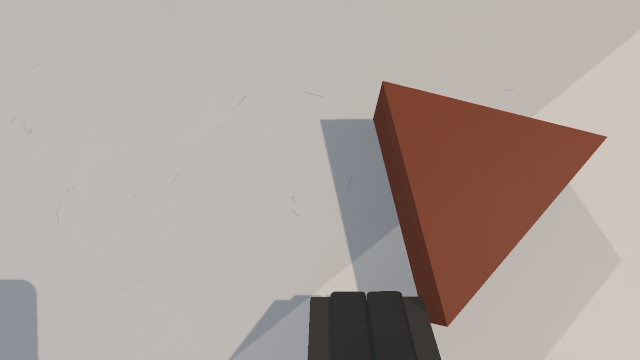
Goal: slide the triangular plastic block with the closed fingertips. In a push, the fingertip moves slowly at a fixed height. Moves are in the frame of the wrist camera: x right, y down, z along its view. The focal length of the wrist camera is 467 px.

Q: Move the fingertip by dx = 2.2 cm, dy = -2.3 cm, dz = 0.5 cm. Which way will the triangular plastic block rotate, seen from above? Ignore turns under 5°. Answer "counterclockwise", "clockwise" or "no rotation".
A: counterclockwise

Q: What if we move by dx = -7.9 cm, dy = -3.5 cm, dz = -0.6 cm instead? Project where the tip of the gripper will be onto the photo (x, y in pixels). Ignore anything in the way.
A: [56, 185]

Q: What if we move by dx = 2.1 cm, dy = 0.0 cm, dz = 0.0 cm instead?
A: [444, 316]
